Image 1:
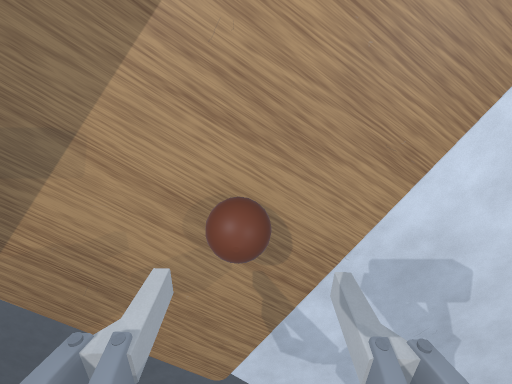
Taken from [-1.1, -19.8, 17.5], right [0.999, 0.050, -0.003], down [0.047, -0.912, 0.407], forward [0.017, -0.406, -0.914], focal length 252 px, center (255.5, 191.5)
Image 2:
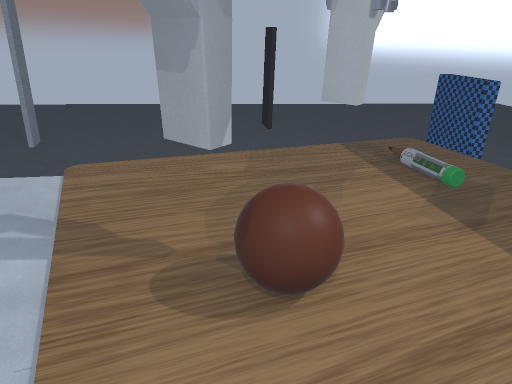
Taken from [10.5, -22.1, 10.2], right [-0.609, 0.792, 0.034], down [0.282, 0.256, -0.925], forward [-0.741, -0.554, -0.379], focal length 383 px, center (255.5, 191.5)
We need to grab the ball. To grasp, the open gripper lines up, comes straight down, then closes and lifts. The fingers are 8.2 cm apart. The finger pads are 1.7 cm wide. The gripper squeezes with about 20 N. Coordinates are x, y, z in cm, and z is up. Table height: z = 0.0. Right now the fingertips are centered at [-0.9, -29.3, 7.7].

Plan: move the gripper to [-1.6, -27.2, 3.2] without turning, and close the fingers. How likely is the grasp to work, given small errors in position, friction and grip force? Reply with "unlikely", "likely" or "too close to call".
unlikely

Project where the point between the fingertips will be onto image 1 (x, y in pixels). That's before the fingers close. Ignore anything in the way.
[243, 206]
